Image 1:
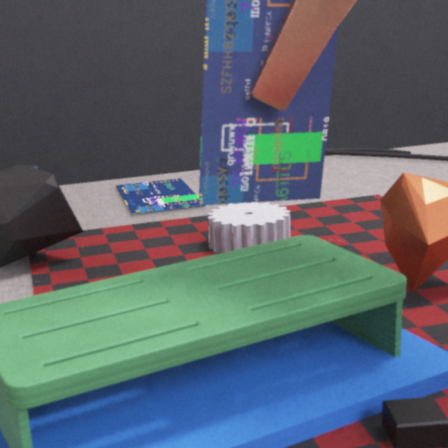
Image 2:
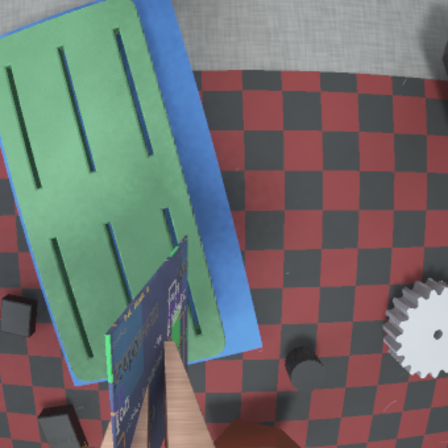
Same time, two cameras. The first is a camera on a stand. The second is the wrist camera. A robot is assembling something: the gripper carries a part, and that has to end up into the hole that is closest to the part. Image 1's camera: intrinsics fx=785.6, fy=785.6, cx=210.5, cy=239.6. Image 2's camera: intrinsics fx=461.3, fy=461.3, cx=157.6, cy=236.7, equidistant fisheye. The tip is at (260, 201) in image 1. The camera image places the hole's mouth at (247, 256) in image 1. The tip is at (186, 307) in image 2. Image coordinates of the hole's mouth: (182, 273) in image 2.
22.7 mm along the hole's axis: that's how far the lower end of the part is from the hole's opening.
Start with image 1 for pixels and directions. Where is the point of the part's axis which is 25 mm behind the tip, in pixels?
(264, 145)
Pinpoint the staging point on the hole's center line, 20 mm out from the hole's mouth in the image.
(245, 211)
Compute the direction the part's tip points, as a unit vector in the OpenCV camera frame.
[-0.04, 0.91, 0.42]
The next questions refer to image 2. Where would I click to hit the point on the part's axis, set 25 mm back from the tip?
(173, 335)
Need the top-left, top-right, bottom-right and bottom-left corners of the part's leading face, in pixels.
(185, 239), (187, 239), (187, 369), (185, 368)
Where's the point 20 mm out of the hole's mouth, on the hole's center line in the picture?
(180, 286)
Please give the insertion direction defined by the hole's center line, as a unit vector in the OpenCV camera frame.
[0.09, -0.16, 0.98]
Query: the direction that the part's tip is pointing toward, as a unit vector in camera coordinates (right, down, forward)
[0.22, -0.21, 0.95]
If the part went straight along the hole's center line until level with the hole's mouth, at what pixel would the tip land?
(188, 290)
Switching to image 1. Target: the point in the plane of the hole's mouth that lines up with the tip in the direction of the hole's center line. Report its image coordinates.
(261, 252)
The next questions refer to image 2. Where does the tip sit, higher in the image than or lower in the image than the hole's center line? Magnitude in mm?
7.3 mm lower
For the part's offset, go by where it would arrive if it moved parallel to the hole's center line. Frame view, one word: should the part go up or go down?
up
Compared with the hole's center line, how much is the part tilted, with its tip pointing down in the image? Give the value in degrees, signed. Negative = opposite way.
-3
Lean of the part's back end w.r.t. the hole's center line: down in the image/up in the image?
down
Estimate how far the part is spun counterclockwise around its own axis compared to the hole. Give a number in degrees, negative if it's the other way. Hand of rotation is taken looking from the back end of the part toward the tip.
-15
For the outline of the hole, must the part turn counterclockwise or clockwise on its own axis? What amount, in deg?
15° counterclockwise
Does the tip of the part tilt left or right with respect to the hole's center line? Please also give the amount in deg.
7° right
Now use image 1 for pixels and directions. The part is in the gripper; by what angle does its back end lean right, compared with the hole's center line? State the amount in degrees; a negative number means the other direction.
5
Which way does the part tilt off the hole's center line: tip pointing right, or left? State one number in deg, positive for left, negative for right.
5
